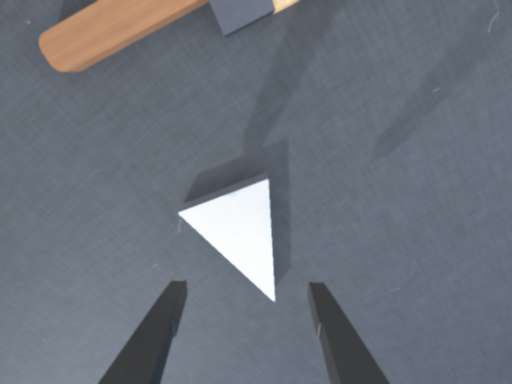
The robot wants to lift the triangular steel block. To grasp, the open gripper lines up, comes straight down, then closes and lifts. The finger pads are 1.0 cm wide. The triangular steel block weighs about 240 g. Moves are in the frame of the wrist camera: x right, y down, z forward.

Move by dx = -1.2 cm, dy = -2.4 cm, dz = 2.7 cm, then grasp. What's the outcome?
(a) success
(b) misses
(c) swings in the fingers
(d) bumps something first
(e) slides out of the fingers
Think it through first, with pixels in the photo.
Open fingertips: (179, 235) and (282, 237)
Their height above the table: 0.5 cm
Way in: clear.
The fingers overlap it by 0.7 cm from their tips.
Width at the pads: 4.1 cm
Once gripped, the pads press on it about 20° from head-on.
Weight: about 240 g
Center of mass: (242, 230), 0.5 cm horizontally from the middle of where it's gripped
The pads can hold that.
Answer: a
